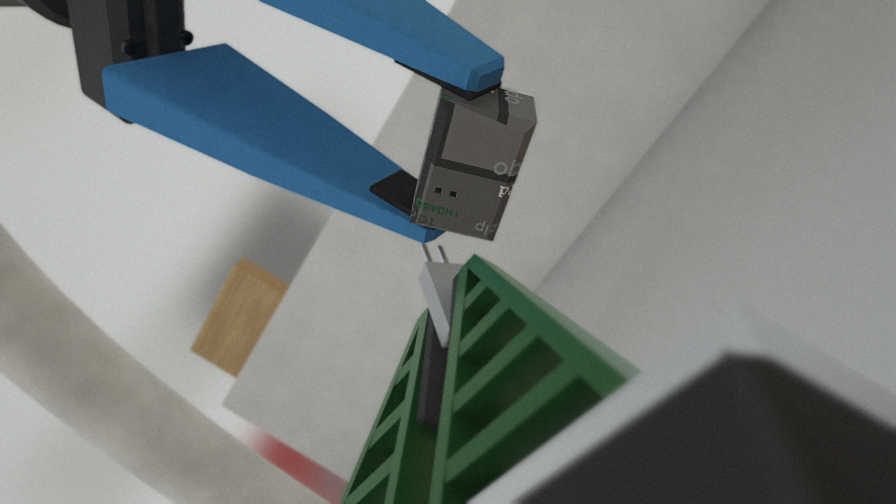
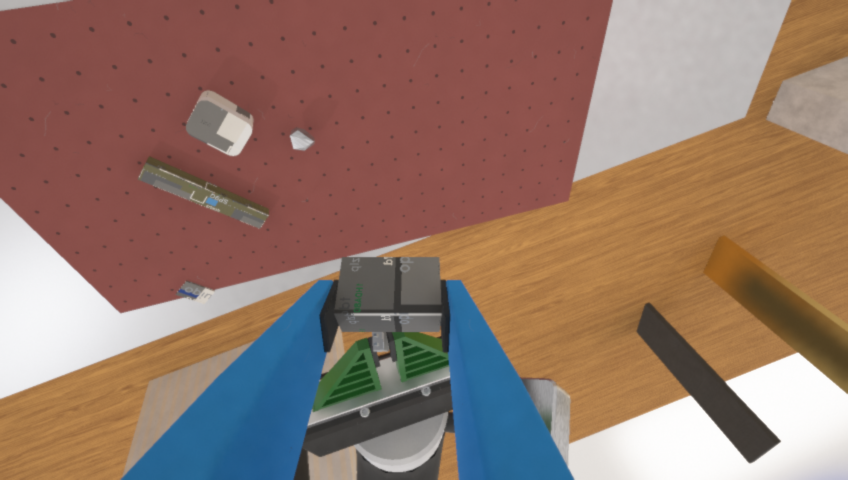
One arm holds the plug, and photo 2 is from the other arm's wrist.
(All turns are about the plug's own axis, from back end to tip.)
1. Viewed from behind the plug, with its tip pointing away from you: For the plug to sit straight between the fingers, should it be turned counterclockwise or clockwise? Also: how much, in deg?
13° clockwise

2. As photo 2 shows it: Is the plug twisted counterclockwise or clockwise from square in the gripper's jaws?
Clockwise

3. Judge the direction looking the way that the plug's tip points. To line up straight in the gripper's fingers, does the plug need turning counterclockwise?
No

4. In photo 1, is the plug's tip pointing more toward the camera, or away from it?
Away

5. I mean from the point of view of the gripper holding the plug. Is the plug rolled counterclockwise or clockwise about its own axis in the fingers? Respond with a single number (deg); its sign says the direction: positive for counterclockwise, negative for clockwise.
+13
